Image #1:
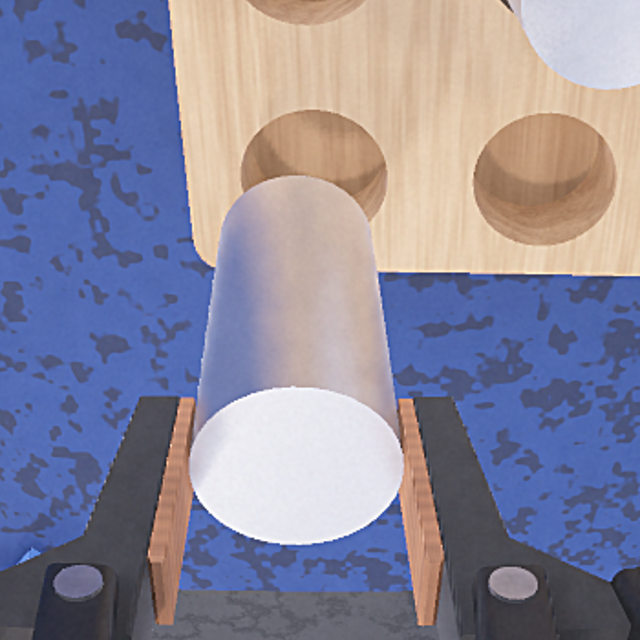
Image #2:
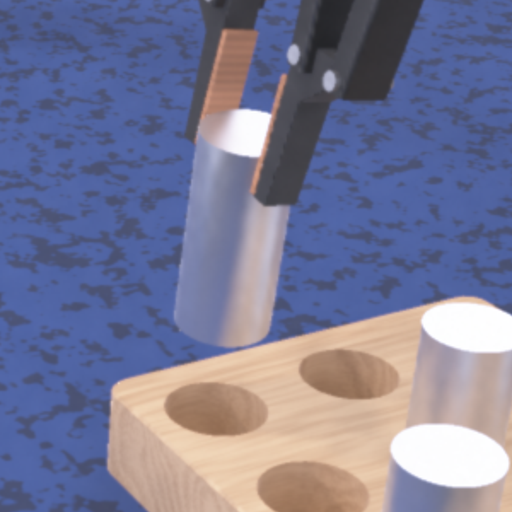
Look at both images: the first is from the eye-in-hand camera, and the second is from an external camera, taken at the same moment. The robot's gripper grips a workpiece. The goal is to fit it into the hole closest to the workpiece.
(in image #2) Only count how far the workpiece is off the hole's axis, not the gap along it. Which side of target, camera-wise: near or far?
Far.
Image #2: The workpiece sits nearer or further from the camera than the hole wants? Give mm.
Further, 1 mm.
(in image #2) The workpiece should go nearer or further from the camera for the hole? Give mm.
Nearer, 1 mm.
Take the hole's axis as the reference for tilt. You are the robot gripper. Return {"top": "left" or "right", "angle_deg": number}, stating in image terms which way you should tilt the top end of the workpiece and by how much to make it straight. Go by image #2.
{"top": "left", "angle_deg": 3}
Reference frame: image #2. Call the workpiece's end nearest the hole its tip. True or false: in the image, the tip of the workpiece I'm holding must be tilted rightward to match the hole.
True
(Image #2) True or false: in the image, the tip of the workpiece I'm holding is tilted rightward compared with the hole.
False
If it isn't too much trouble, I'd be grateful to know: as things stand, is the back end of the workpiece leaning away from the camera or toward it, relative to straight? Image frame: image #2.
Toward
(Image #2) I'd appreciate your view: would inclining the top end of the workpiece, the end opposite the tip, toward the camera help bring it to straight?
No
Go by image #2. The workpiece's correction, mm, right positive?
1 mm
